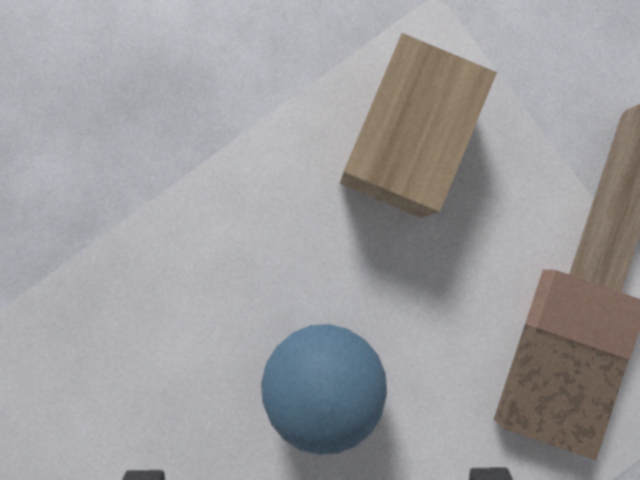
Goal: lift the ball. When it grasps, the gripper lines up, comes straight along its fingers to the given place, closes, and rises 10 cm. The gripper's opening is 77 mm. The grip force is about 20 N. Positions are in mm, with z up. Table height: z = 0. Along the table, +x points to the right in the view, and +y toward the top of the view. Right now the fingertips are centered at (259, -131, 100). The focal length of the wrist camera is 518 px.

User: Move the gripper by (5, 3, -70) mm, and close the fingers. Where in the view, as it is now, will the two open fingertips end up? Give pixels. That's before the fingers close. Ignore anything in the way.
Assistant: (231, 393) and (429, 392)

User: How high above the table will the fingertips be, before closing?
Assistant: 30 mm

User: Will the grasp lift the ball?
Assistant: Yes
